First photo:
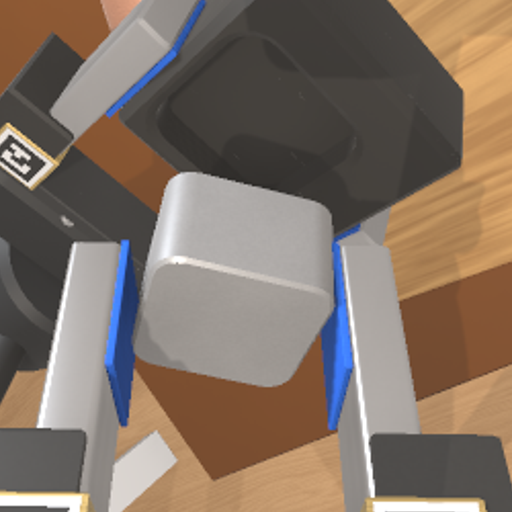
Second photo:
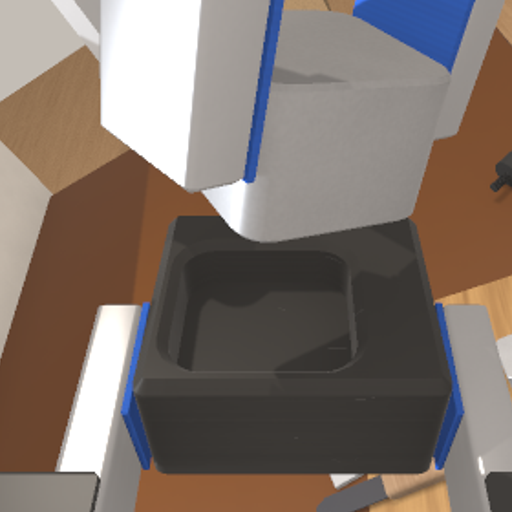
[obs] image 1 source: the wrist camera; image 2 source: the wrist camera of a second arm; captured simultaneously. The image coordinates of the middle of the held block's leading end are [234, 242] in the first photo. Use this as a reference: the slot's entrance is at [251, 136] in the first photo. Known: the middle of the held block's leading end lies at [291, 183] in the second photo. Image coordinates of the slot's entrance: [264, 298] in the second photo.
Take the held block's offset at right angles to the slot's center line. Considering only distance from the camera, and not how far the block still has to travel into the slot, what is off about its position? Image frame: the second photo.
It is too close to the camera

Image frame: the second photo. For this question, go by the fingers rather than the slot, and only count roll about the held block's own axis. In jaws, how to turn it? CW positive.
-14°

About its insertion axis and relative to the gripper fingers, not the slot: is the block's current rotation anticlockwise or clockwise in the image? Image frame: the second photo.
clockwise

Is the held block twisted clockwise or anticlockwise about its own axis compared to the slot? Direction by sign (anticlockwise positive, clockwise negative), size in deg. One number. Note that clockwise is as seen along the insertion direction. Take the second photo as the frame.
28

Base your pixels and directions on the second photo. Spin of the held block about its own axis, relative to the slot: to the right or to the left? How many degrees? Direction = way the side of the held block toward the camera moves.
28° right

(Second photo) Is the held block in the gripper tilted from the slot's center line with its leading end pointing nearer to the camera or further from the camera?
nearer

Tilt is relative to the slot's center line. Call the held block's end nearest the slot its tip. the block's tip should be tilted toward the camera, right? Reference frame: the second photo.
no

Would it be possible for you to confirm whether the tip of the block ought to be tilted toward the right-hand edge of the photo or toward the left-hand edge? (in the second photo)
It ought to be tilted toward the right-hand edge.

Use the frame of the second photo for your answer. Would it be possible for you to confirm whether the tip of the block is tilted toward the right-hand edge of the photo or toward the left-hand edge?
It is tilted toward the left-hand edge.
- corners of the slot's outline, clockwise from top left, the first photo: [140, 124], [250, 25], [369, 149], [252, 223]
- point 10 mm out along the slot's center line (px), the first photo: [242, 163]
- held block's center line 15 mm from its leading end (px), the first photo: [229, 296]
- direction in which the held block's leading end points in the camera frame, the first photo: [0.07, -0.78, 0.63]
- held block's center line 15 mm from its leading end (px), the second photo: [303, 98]
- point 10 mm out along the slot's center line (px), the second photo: [262, 261]
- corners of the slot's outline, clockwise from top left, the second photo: [184, 243], [348, 243], [361, 365], [160, 365]
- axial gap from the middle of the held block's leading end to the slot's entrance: 29.5 mm
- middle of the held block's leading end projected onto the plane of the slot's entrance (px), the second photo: [291, 306]
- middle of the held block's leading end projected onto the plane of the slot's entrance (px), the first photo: [262, 158]
